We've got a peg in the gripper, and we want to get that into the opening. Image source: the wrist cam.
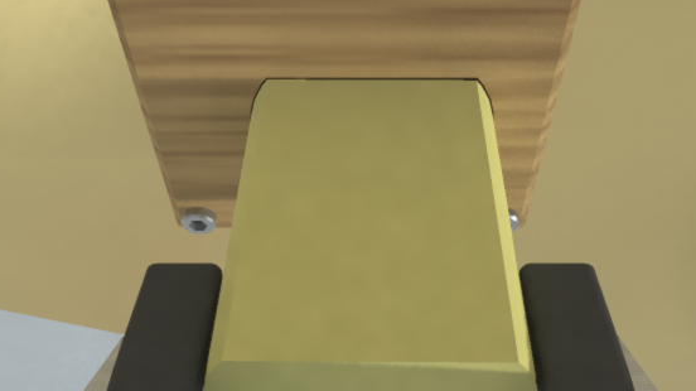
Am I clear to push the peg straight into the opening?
Yes. It's lined up and straight, so push it straight in.
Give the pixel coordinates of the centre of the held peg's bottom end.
(371, 128)
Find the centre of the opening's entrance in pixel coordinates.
(371, 127)
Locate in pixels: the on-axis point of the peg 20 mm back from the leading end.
(371, 237)
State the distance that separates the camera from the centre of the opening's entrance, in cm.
11.5 cm
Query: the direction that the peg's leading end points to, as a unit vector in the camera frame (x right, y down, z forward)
[0.01, -0.66, 0.75]
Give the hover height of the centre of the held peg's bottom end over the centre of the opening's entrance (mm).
0.2
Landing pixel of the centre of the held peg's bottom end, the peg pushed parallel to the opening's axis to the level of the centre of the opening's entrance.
(371, 127)
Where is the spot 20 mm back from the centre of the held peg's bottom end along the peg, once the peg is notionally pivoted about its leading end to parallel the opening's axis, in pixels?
(371, 237)
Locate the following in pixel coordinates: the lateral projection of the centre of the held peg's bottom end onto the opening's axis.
(371, 128)
